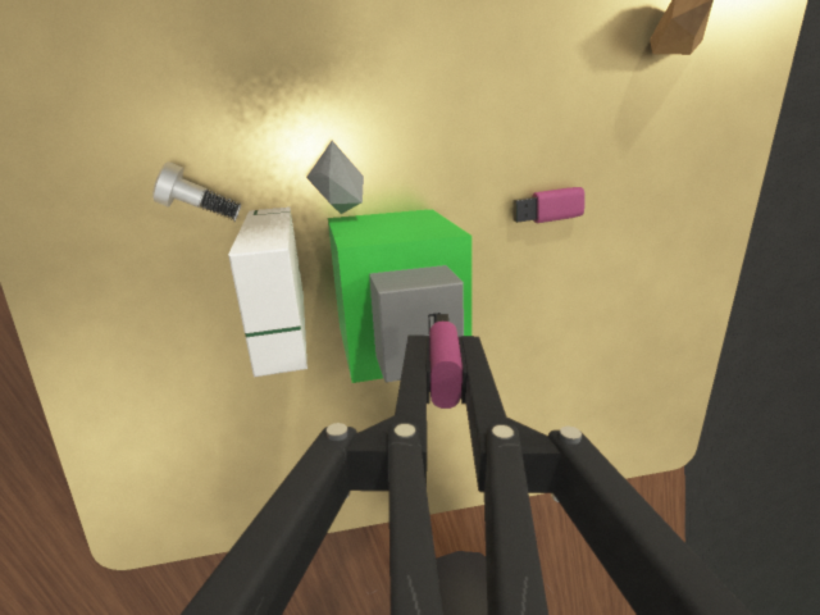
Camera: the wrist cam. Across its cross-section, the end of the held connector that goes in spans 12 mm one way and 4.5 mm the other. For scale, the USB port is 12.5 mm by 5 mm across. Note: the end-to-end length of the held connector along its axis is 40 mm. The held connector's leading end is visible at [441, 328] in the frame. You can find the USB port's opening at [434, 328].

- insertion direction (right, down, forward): [-0.23, -0.36, 0.90]

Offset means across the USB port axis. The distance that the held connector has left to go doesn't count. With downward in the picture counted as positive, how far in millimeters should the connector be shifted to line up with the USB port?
+3.9 mm

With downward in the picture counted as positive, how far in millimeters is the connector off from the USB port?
-3.9 mm
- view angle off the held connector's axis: 25°
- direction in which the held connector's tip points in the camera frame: [0.00, -0.38, 0.92]
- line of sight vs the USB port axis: 28°
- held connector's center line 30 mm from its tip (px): [444, 369]

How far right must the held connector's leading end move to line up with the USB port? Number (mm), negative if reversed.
0.1

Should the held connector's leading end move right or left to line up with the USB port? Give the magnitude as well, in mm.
right, 0.1 mm

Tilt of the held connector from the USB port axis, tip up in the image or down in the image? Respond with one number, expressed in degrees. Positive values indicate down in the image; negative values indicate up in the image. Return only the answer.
-1
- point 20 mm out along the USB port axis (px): [449, 350]
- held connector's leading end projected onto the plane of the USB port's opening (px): [434, 318]
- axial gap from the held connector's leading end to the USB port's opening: 9.6 mm

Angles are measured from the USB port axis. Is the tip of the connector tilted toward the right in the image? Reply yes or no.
yes
